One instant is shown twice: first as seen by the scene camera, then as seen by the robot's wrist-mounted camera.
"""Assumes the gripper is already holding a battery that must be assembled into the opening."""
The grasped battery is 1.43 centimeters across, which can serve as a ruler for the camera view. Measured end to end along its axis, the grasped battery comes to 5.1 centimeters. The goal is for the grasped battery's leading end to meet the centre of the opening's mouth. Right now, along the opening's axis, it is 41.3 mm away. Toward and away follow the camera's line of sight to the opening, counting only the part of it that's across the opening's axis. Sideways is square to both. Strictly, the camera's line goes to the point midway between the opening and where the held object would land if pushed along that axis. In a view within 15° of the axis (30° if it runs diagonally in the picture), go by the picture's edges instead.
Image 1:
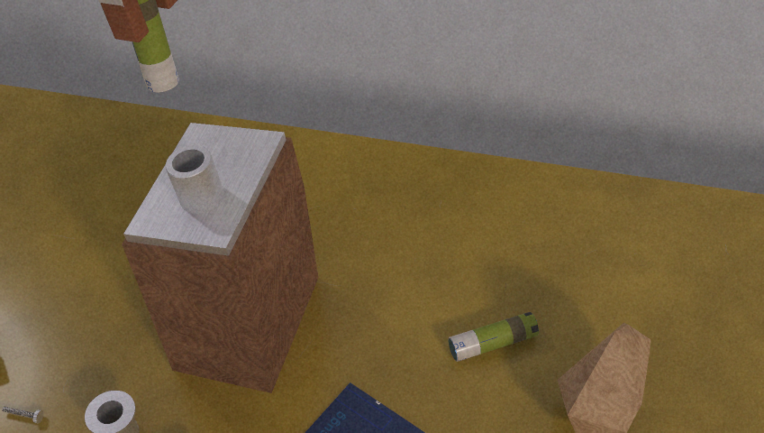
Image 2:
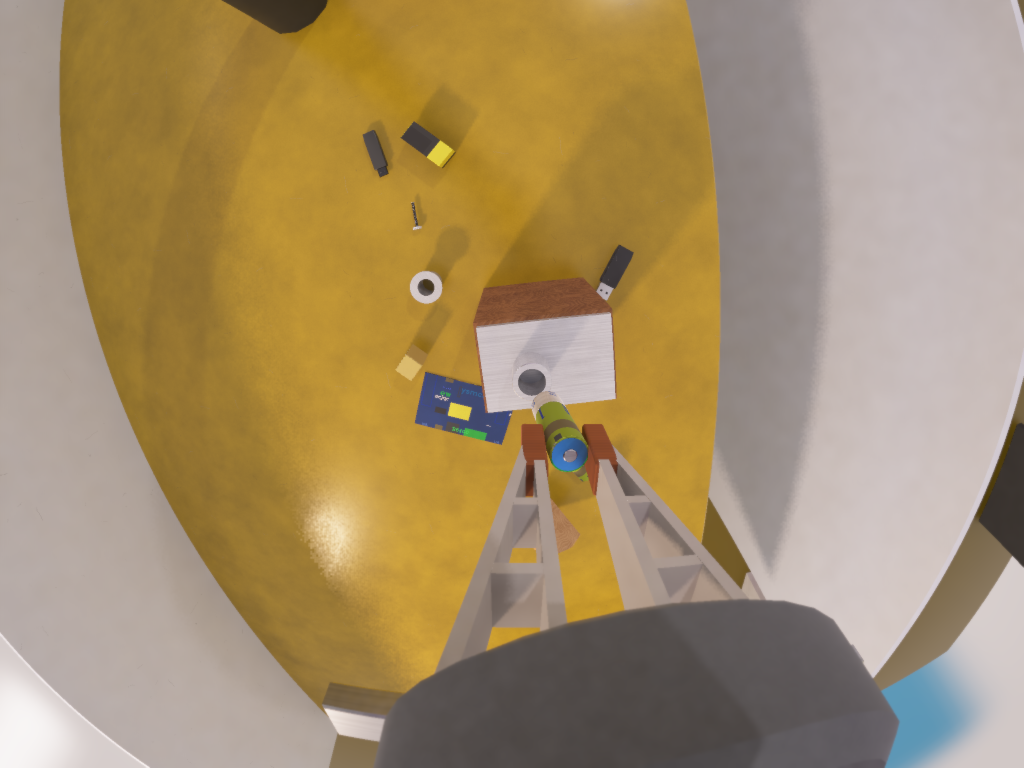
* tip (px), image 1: (163, 83)
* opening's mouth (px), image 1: (188, 160)
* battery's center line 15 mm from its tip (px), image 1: (153, 54)
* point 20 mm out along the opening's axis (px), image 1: (175, 128)
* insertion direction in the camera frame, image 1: [0.12, 0.67, 0.73]
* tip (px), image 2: (546, 405)
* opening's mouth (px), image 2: (532, 382)
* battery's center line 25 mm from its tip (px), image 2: (557, 427)
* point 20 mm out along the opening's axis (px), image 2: (533, 394)
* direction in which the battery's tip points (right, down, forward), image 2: [-0.08, -0.30, 0.95]
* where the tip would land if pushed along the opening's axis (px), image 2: (541, 378)
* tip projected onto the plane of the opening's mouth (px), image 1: (189, 152)

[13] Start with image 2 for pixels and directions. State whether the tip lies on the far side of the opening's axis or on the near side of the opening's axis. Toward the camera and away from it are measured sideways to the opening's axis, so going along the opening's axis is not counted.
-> near side

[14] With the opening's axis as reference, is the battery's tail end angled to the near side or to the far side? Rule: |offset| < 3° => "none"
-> none

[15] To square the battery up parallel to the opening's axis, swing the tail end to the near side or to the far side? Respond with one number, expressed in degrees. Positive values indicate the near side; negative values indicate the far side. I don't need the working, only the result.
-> 0

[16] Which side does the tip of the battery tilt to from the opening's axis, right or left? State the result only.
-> left

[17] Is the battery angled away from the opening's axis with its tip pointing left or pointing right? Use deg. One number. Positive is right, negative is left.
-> -5
